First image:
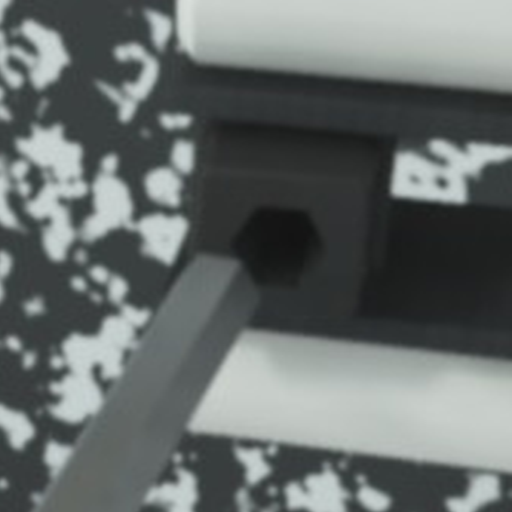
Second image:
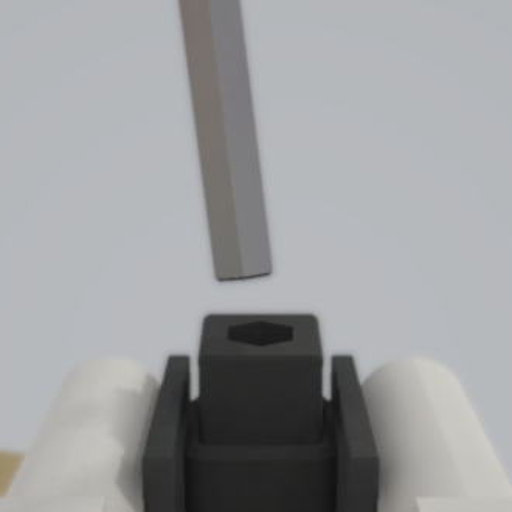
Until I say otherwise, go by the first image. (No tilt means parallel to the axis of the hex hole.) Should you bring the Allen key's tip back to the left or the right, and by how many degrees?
The left, 11°
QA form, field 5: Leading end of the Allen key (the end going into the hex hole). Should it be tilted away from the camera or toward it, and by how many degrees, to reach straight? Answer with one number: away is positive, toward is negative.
9°
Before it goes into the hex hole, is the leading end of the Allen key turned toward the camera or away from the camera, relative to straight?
toward
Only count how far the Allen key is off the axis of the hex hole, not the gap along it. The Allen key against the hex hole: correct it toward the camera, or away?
toward the camera
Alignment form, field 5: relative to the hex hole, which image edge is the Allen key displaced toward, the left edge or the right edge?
Left edge
